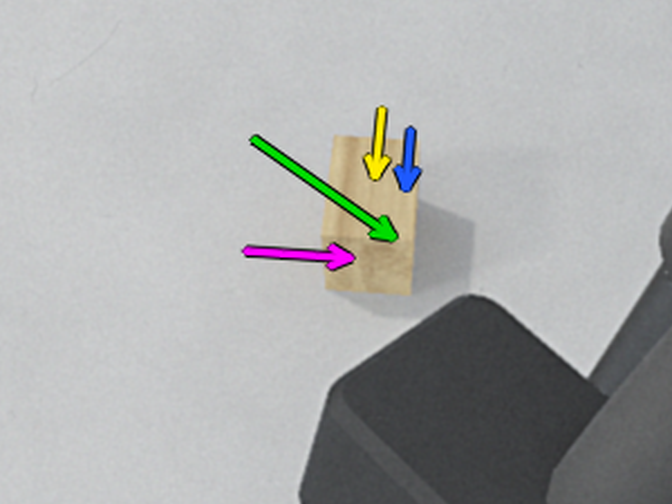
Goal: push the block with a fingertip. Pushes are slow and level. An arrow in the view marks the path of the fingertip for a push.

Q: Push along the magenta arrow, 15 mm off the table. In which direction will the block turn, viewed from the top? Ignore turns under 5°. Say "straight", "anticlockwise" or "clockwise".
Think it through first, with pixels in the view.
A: The push goes from [246, 251] to [349, 258].
In the view, it goes mostly right.
The center of mass is at [372, 215].
The push's line passes below the center of mass.
Pushing right, below the center of mass, turns it counterclockwise.
Answer: anticlockwise
